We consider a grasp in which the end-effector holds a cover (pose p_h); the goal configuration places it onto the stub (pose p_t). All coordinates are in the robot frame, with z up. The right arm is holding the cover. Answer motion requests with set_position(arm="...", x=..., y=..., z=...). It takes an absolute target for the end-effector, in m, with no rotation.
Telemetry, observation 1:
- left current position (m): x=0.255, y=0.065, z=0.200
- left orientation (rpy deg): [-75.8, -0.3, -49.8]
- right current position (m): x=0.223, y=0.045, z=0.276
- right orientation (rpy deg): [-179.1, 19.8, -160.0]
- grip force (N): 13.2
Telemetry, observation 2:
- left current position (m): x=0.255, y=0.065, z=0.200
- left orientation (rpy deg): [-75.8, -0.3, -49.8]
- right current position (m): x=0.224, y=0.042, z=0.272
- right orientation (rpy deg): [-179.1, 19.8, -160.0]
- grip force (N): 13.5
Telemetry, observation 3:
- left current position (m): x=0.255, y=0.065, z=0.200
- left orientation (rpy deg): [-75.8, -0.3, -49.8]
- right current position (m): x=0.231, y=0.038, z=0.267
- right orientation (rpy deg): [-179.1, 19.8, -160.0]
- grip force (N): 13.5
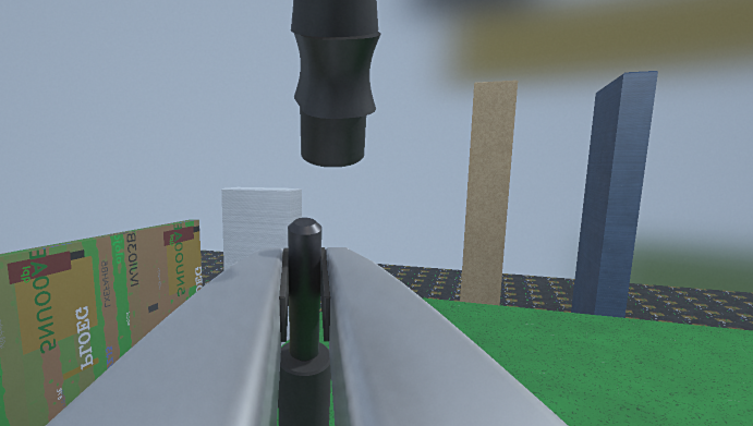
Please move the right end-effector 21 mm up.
set_position(arm="right", x=0.231, y=0.038, z=0.288)
